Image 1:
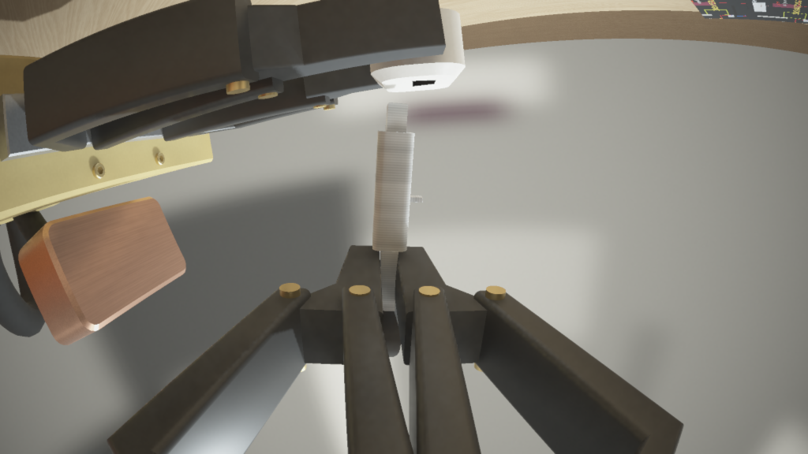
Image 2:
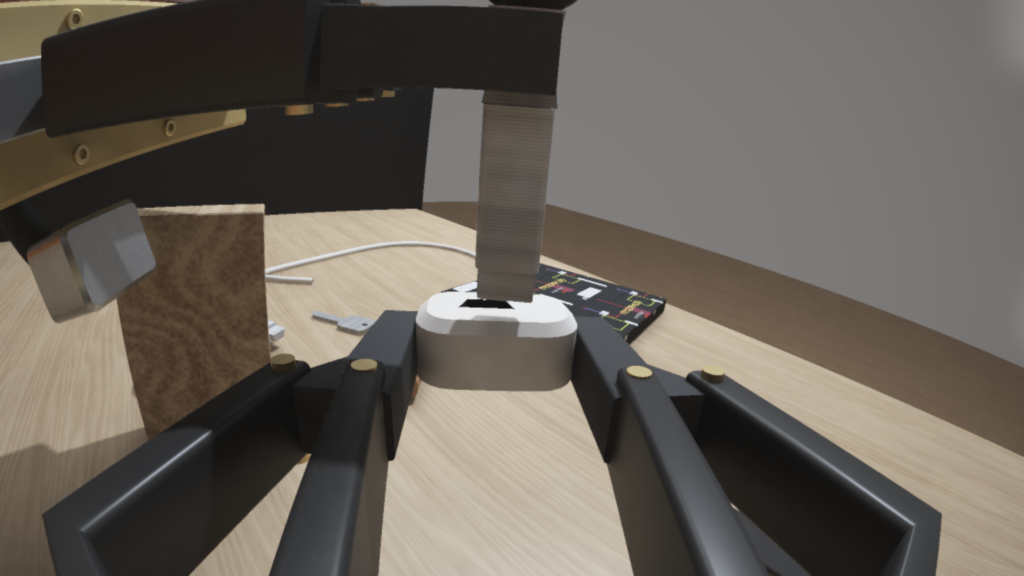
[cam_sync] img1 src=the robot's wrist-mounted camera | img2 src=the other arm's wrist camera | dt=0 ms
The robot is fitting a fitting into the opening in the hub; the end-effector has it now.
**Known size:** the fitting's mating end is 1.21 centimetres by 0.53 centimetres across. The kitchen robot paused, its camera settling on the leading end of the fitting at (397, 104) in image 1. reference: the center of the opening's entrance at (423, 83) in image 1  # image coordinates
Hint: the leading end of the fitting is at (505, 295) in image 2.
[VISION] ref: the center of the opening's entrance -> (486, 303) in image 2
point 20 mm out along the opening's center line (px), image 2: (490, 220)
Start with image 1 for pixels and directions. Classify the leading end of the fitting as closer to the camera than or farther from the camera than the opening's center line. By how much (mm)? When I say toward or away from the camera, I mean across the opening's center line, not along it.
4 mm farther
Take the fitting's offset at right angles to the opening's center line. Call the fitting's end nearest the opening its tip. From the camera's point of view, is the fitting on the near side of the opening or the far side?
The far side.
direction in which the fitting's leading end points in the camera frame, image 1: [0.06, -0.96, -0.26]
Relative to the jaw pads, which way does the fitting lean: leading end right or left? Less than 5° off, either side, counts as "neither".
neither
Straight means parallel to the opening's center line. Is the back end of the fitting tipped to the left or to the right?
left
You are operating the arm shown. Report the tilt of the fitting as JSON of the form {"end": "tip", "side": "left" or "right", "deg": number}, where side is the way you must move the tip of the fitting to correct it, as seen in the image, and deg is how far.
{"end": "tip", "side": "left", "deg": 9}
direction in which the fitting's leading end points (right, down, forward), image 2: [-0.07, 0.89, 0.45]
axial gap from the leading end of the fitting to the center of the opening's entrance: 5 mm
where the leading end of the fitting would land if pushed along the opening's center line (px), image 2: (503, 316)
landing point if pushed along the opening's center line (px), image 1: (395, 87)
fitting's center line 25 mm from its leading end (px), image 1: (391, 191)
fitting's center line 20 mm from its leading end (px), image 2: (511, 207)
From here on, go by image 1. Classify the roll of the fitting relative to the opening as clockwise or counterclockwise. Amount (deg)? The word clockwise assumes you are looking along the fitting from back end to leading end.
6° clockwise
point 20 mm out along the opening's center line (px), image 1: (430, 156)
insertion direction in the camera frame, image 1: [-0.09, -0.96, -0.26]
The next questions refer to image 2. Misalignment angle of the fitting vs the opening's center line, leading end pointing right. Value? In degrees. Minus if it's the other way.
-1
